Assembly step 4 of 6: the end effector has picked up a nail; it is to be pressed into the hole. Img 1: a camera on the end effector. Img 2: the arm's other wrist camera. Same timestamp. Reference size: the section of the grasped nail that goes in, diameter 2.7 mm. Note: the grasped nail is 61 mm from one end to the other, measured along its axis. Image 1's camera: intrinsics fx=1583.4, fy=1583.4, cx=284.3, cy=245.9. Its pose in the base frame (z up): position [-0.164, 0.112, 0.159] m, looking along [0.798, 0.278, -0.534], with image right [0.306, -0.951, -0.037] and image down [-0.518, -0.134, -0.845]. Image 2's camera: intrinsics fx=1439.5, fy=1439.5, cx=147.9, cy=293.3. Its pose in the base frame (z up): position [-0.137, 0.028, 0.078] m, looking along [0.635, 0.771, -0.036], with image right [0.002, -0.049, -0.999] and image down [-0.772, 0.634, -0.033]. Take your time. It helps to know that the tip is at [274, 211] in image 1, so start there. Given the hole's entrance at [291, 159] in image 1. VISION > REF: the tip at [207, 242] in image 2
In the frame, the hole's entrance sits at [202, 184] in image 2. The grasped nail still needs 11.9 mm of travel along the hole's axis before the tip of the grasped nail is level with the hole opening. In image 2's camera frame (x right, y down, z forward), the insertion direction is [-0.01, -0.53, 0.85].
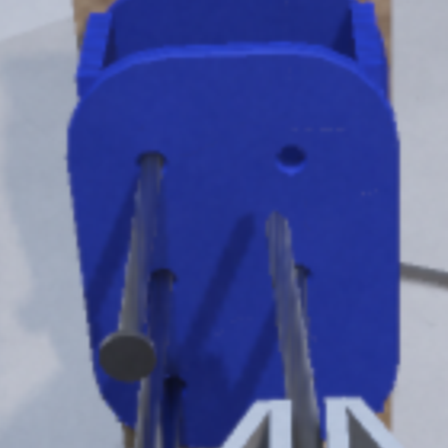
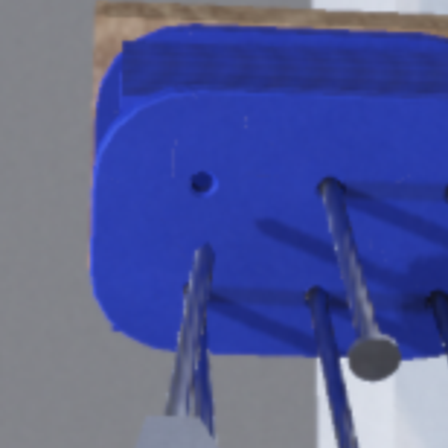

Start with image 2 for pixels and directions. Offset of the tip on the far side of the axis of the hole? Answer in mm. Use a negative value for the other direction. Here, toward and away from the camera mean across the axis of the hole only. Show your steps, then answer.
Image 2: tip at [207, 242], hole at [202, 184]
Image 1: tip at [274, 211], hole at [291, 159]
Let g be the gap along the axis, d the offset away from image 2's camera, and s the offset to the right in image 2
s ≈ -0.1 mm
In image 2 it looks 7.5 mm out along the axis: 0.47 g + 0.88 d = 7.5
In image 1 it looks -2.1 mm across the axis (right is positive): -0.99 d + 0.16 s = -2.1
Solving: g = 12.0 mm, d = 2.1 mm
Final answer: 2.1
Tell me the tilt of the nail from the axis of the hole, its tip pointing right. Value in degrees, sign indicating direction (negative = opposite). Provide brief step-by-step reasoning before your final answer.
Tip at [207, 242]
30 mm back along its center line: [185, 364]
If it were straight, that would be at [220, 379]
The difference has a component of 33.0 px left
At about 9.13 px/mm, that's 33.0 / 9.13 = 3.6 mm
Its tail end leans asin(3.6 / 30) = 7° that way, so its tip points right
Final answer: 7
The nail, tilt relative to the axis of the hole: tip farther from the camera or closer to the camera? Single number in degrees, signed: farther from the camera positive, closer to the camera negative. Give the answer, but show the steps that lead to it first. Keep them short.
Tip at [207, 242]
30 mm back along its center line: [185, 364]
If it were straight, that would be at [220, 379]
The difference has a component of 17.0 px closer to the camera
At about 7.45 px/mm, that's 17.0 / 7.45 = 2.3 mm
Its tail end leans asin(2.3 / 30) = 4° that way, so its tip points farther from the camera
Final answer: 4
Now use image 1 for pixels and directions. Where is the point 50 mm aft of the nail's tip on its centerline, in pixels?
[306, 435]
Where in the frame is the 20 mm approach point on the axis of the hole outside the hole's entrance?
[293, 246]
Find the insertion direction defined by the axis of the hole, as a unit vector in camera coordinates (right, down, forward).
[-0.01, -0.53, 0.85]
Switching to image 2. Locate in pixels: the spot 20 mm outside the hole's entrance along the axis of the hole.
[210, 261]
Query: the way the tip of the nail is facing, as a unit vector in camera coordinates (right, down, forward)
[0.11, -0.47, 0.87]
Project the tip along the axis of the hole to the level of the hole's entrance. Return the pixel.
[203, 198]
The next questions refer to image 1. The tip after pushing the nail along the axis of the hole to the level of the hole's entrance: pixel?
[274, 161]
